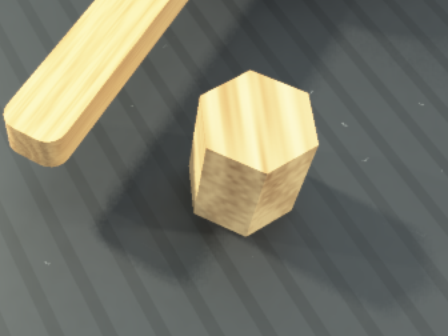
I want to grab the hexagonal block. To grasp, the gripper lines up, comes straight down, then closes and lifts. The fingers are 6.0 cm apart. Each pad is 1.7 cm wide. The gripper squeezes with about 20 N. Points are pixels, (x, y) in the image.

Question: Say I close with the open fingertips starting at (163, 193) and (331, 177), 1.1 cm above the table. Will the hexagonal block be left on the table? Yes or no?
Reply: No
